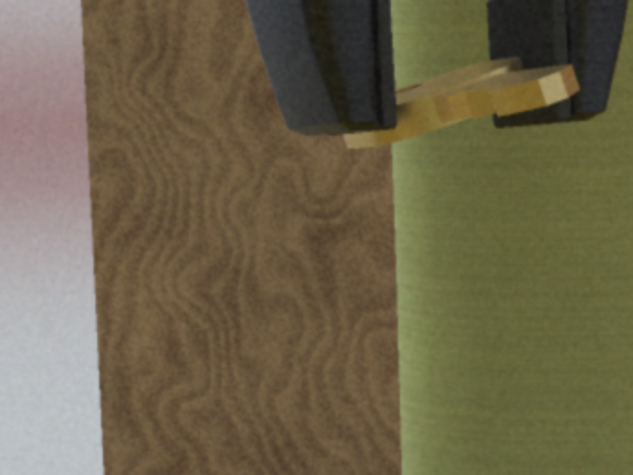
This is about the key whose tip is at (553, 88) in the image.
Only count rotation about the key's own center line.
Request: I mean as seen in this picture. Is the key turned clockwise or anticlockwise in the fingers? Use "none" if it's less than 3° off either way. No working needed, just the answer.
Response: anticlockwise

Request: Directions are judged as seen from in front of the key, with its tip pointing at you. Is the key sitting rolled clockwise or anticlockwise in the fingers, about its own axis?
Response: anticlockwise

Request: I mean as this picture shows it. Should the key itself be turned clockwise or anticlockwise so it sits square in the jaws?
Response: clockwise
